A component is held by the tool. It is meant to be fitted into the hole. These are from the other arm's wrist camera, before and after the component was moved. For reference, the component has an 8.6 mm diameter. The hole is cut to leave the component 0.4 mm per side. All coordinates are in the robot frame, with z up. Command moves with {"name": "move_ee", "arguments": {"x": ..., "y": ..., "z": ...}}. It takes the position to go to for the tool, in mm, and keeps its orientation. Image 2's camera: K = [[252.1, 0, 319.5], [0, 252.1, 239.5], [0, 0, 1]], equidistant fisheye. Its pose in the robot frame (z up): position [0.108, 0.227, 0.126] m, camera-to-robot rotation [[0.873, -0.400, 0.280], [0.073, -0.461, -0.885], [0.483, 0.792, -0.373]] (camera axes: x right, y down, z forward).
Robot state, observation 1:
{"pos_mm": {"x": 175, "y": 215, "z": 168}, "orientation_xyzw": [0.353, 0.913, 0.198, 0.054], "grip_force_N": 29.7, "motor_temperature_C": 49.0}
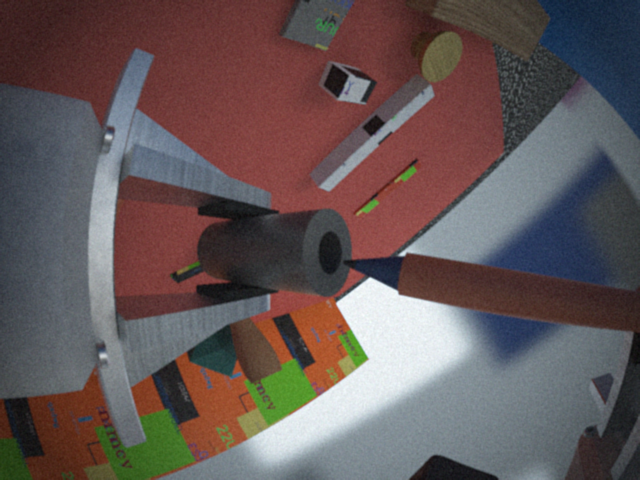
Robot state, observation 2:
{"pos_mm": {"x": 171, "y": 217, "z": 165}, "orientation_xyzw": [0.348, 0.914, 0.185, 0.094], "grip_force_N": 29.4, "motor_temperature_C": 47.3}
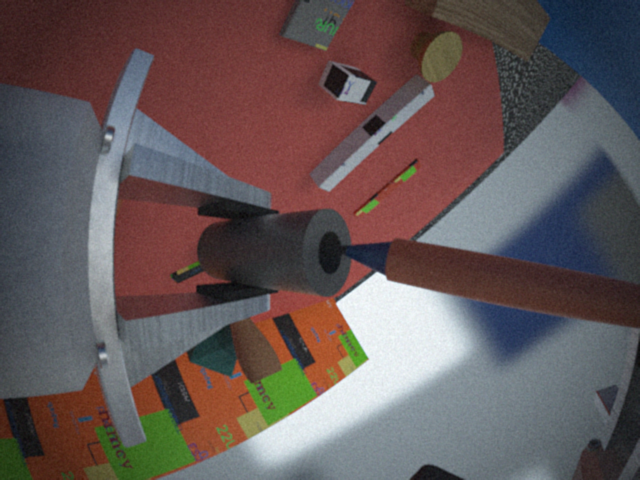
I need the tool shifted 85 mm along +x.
{"name": "move_ee", "arguments": {"x": 256, "y": 217, "z": 165}}
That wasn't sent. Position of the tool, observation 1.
{"x": 175, "y": 215, "z": 168}
